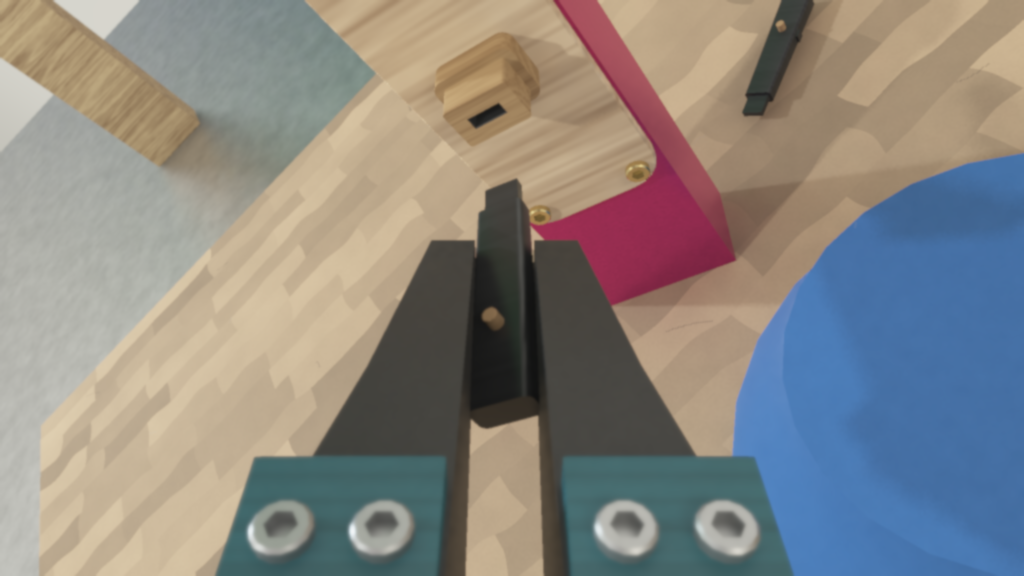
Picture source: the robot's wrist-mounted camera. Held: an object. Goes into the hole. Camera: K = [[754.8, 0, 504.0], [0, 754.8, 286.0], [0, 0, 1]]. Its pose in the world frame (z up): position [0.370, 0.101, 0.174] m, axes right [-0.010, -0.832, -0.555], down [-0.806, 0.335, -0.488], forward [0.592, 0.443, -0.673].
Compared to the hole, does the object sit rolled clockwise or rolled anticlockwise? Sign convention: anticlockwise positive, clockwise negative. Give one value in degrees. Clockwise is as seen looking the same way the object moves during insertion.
-6

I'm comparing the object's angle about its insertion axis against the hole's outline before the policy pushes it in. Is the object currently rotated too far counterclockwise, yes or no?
No.

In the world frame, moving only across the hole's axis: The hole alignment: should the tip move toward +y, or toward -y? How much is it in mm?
+y, 5 mm
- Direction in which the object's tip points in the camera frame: [-0.01, -0.76, 0.65]
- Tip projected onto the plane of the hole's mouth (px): (502, 100)

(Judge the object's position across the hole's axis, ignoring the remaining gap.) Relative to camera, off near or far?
Near

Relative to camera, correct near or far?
Far

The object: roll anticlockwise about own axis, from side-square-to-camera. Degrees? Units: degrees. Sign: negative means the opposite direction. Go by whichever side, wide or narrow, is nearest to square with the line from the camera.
27

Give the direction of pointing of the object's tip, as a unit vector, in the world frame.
[1.00, 0.04, -0.06]
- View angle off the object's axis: 42°
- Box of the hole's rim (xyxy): [468, 103, 506, 128]

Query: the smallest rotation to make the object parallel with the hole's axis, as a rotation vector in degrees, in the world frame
[0, -3, -2]
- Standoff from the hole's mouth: 23 mm
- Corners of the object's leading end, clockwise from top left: (484, 190), (517, 177), (522, 184), (489, 196)
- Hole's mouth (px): (487, 116)

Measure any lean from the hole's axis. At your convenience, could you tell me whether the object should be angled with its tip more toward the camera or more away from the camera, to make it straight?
Toward

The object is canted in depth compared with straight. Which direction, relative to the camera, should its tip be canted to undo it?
Toward the camera

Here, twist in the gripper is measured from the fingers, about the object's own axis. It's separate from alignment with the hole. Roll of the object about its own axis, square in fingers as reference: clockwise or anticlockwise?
Anticlockwise
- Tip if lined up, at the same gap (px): (486, 202)
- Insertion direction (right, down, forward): [-0.01, -0.81, 0.59]

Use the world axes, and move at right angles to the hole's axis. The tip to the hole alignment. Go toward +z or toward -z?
-z
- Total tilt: 4°
